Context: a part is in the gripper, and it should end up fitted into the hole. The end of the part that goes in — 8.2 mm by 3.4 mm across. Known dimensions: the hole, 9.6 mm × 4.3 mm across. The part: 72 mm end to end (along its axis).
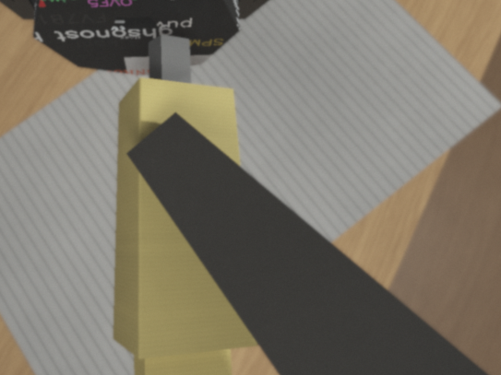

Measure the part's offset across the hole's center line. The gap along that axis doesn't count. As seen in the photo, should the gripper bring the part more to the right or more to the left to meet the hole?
It should bring it more to the left.

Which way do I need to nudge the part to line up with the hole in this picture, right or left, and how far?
Left, 7.1 mm

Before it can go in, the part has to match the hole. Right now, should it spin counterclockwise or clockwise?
counterclockwise

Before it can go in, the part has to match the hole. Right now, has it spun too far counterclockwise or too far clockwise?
clockwise

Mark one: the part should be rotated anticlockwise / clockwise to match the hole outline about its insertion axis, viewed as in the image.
anticlockwise
